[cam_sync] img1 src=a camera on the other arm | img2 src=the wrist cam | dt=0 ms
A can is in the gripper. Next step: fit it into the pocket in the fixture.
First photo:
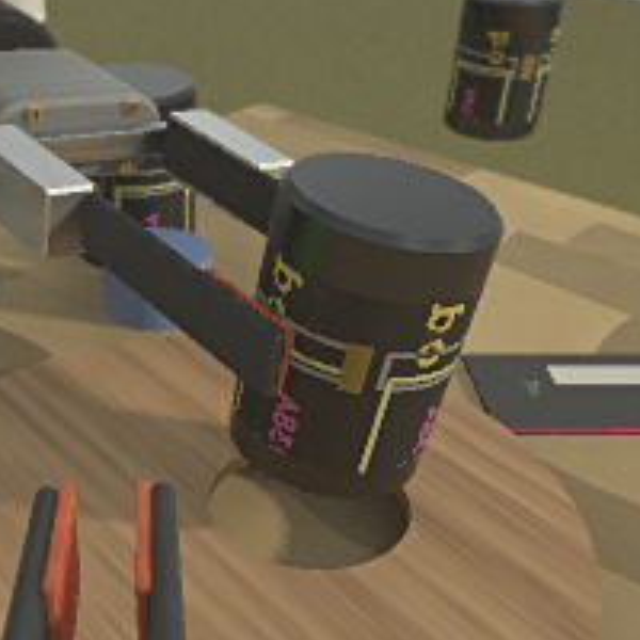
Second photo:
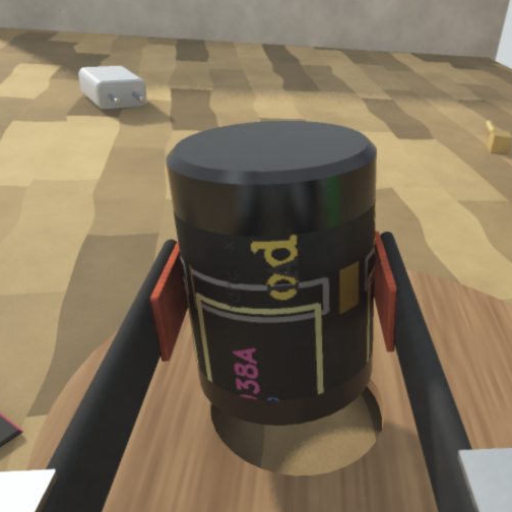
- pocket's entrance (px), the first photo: [309, 501]
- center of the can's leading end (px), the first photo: [321, 444]
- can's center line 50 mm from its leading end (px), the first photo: [374, 260]
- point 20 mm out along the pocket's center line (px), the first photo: [316, 438]
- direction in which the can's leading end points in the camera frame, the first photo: [-0.15, 0.76, 0.63]
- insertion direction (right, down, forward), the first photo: [-0.01, 0.77, 0.64]
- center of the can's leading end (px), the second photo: [286, 369]
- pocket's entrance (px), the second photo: [298, 402]
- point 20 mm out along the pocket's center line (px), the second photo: [303, 351]
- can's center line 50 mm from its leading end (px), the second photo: [276, 204]
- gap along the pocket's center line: 15 mm
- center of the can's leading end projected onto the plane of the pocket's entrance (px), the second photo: [284, 407]
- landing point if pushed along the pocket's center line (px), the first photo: [315, 491]
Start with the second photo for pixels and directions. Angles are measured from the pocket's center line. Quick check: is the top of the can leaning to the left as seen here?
Yes.
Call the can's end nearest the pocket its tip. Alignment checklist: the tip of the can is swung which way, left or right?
right
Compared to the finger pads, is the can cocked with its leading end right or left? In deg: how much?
0.0°
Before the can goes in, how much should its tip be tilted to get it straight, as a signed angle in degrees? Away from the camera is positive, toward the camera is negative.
+4.2°
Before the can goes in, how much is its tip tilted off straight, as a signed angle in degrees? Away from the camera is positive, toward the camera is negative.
-4.2°
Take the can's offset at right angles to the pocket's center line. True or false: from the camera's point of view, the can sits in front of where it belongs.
True
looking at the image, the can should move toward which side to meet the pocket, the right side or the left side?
the right side
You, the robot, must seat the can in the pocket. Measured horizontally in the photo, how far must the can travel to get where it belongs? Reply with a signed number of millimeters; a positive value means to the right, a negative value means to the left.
+4 mm
